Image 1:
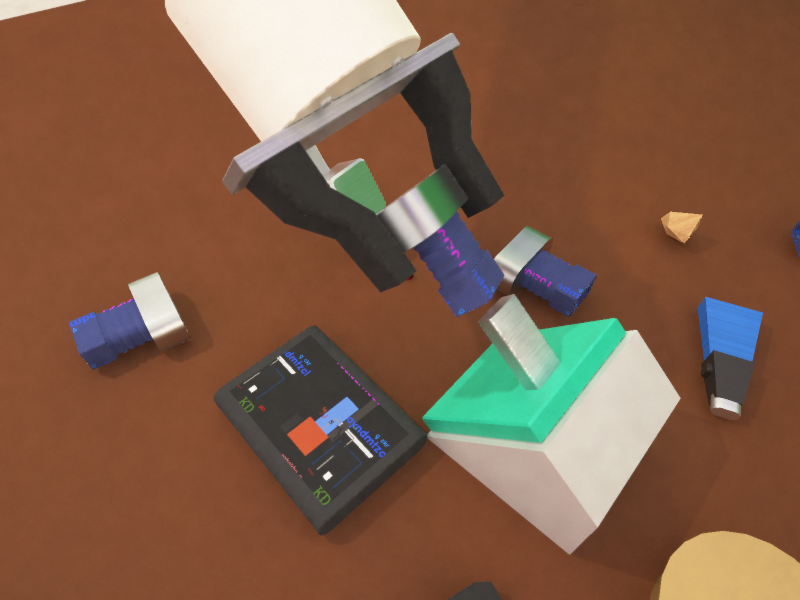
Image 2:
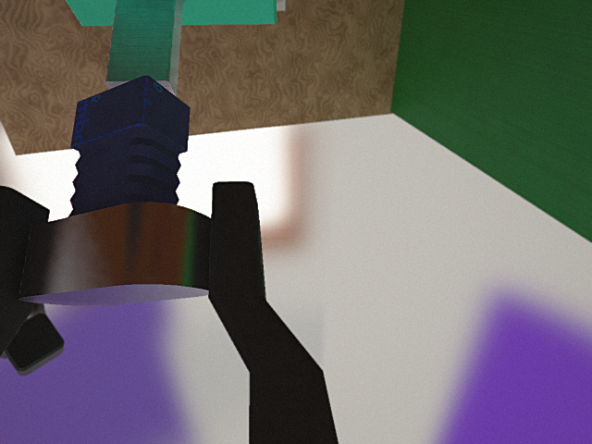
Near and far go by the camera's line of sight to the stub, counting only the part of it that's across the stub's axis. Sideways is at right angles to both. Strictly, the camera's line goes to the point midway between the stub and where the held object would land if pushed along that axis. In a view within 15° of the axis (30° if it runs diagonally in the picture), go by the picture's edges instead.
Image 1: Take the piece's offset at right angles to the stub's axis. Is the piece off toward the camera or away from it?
away
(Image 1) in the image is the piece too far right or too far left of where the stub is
too far left
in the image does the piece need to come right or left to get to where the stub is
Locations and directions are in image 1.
right
